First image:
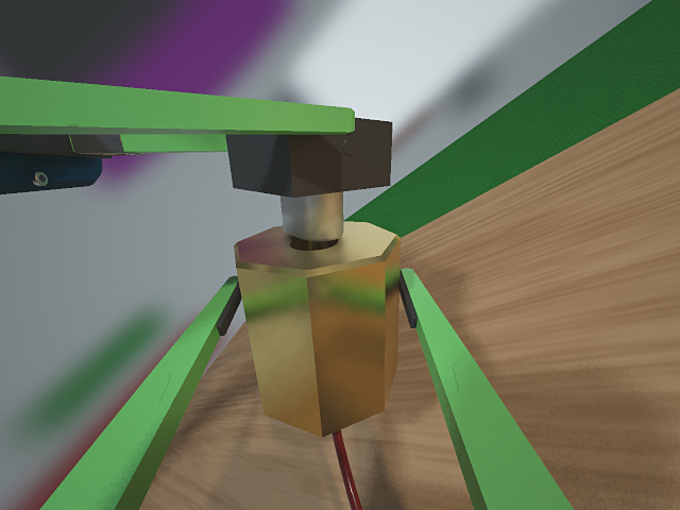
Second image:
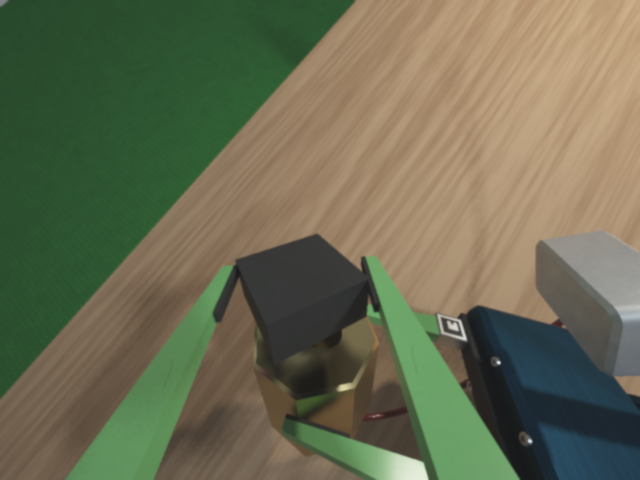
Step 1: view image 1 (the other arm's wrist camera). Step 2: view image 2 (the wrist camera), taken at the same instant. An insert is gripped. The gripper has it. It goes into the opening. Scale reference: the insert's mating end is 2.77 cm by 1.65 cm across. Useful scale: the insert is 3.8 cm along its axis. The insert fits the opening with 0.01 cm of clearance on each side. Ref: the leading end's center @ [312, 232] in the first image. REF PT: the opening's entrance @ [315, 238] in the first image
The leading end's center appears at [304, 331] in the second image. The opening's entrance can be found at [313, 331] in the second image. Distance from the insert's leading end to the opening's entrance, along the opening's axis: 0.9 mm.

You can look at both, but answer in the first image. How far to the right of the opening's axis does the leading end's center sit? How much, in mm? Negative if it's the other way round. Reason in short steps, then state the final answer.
Leading end at [312, 232], opening at [315, 238]
Gap along the axis ≈ 0.9 mm
Pushed straight in, it lands at [312, 235]
Its miss has a component of 2.5 px to the left
Scale that way ≈ 2.64 px/mm
Offset = 2.5 / 2.64 = 0.9 mm
=> -0.9
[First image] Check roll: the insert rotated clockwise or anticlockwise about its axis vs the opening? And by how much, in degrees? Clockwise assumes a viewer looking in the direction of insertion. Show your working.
Across its leading end, its midline runs from [295, 236] to [328, 229]
Matched to the opening, that would run from [292, 233] to [332, 232]
So it's rolled about 42° anticlockwise
=> Anticlockwise, 42°
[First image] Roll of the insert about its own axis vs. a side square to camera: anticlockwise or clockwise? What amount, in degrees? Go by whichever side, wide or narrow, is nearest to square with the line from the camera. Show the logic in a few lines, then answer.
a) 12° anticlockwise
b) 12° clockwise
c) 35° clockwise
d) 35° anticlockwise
Across its leading end, its midline runs from [295, 236] to [328, 229]
Square to the camera, that would run from [292, 233] to [332, 232]
So it's rolled about 35° anticlockwise
=> d
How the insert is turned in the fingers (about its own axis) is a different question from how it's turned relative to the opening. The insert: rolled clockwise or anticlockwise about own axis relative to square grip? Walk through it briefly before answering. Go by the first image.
Across its leading end, its midline runs from [295, 236] to [328, 229]
Square in the fingers, that would run from [292, 234] to [332, 231]
So it's rolled about 28° anticlockwise
=> Anticlockwise
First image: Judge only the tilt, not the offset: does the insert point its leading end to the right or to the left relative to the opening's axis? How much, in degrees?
Left, 2°
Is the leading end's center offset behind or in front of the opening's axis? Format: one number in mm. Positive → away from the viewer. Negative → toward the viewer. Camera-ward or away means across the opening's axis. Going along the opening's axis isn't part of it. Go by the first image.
4.4
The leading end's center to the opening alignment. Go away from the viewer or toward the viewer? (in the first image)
Toward
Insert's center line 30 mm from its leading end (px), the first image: [308, 150]
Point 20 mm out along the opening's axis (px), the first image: [310, 183]
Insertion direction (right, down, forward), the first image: [0.05, 0.94, 0.32]
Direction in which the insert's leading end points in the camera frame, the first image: [0.02, 0.95, 0.32]
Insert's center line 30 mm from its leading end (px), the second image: [299, 284]
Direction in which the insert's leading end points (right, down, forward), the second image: [0.04, 0.86, 0.51]
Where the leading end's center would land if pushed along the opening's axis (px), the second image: [304, 332]
